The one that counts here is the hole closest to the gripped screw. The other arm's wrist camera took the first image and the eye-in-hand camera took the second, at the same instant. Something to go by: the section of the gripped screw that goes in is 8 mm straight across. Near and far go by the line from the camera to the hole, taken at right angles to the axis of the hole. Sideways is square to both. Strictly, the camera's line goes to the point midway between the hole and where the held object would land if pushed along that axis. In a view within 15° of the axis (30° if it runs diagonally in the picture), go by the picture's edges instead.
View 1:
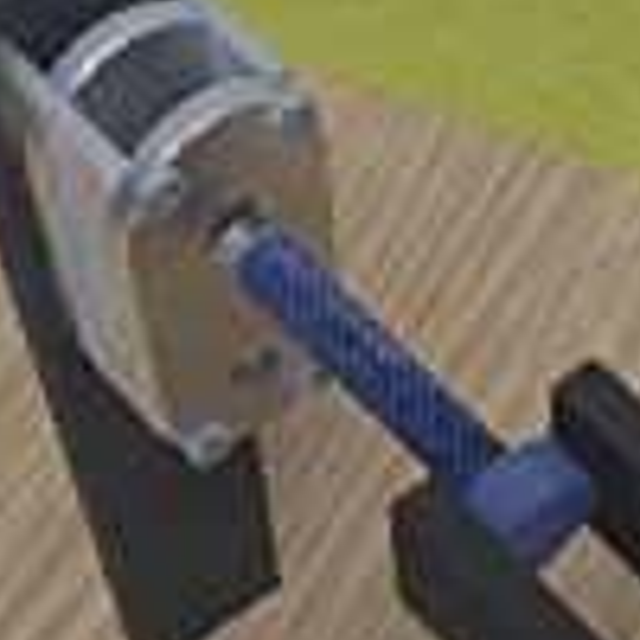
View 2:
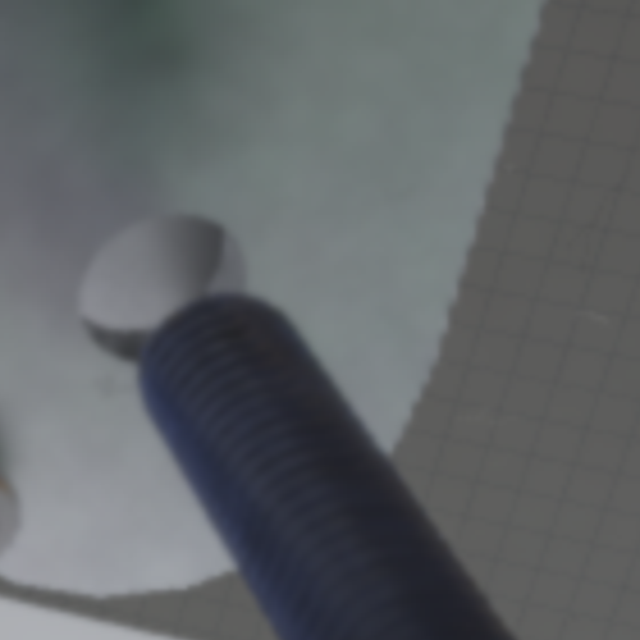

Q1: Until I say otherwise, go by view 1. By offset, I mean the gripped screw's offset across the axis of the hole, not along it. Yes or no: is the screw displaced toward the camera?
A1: Yes
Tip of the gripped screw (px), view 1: [261, 258]
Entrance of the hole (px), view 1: [239, 229]
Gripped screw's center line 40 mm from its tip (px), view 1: [490, 481]
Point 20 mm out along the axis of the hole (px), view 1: [345, 332]
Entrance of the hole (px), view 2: [162, 289]
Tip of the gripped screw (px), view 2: [214, 361]
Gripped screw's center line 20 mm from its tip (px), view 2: [350, 573]
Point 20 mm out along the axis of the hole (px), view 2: [287, 485]
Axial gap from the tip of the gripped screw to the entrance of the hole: 6 mm
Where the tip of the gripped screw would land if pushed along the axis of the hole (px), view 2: [179, 307]
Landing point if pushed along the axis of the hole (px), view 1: [230, 228]
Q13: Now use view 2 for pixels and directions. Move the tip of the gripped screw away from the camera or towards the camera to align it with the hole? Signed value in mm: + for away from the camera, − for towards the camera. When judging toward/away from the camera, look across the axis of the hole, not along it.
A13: -1
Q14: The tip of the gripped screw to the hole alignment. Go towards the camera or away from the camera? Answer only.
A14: Towards
